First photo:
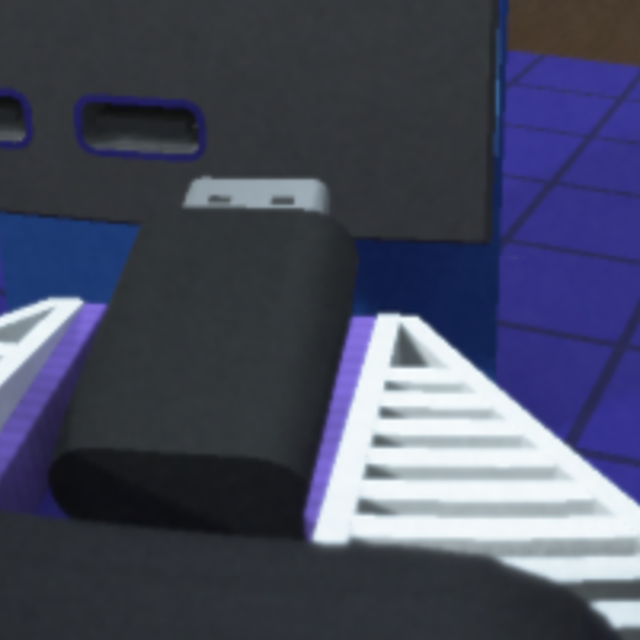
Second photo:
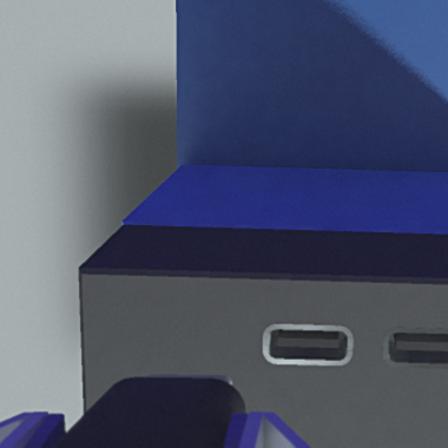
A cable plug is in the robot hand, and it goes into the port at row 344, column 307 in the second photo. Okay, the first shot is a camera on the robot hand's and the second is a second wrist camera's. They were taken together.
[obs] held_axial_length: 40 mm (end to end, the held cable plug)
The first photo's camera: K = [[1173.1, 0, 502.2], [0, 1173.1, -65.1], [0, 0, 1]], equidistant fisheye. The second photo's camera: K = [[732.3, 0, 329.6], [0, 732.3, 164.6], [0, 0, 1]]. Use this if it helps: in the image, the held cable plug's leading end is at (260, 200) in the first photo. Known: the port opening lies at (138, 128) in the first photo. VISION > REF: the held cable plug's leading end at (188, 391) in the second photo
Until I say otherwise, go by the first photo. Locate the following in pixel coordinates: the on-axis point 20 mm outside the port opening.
(81, 196)
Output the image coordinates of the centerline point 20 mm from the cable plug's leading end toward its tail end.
(226, 328)
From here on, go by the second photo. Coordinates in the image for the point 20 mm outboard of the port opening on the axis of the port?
(303, 401)
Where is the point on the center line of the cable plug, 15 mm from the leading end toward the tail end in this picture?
(162, 429)
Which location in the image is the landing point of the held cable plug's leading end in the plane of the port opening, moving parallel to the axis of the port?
(207, 341)
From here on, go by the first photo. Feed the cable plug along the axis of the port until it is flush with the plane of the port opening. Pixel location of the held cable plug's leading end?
(291, 137)
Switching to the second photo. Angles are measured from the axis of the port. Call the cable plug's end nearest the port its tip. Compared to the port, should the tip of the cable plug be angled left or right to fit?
Left.
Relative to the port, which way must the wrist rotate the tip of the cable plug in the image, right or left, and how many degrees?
Left, 4 degrees
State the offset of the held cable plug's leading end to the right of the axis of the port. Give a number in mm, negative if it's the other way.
-17.5
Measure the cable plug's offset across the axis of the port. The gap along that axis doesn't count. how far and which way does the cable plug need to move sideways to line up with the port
17.5 mm right
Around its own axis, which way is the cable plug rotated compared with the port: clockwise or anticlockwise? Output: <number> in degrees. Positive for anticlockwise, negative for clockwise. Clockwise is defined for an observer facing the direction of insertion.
2
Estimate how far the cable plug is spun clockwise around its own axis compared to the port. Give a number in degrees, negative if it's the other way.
-2
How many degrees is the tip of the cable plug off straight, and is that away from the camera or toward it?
8°, away from the camera
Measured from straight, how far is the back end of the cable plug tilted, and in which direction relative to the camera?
8°, toward the camera
